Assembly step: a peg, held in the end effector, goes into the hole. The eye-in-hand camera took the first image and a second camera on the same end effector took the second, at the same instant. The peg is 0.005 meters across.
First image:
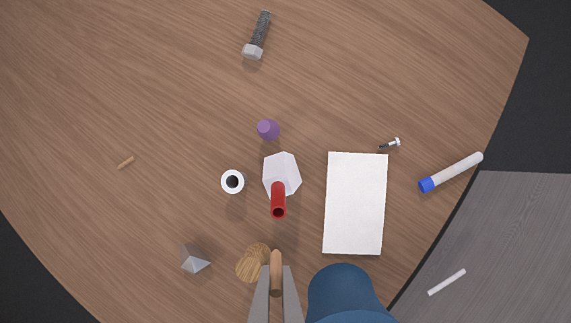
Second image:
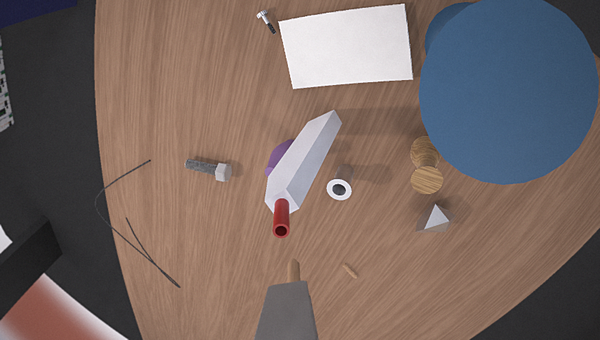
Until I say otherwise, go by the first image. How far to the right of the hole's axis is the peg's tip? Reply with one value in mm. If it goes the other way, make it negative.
-1.4
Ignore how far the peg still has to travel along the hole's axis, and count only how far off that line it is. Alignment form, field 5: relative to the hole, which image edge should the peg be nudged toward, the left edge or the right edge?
Right edge
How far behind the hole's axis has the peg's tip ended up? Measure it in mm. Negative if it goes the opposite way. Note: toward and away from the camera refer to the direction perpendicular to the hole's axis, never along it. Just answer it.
5.5
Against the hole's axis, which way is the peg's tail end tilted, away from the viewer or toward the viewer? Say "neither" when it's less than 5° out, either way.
neither
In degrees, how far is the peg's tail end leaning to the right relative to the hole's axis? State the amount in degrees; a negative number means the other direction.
0
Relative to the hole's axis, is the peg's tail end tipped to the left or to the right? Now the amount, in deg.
0°
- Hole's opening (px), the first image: (278, 212)
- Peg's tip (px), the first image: (276, 250)
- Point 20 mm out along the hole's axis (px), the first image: (278, 235)
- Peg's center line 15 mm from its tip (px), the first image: (275, 272)
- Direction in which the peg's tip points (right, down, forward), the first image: [-0.02, -0.36, 0.93]
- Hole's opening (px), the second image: (281, 231)
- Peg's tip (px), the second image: (293, 260)
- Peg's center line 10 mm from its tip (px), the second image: (293, 275)
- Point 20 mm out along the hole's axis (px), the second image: (280, 254)
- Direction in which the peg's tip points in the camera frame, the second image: [-0.02, -0.36, 0.93]
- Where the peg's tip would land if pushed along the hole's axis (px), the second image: (292, 231)
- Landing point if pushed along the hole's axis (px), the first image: (275, 221)
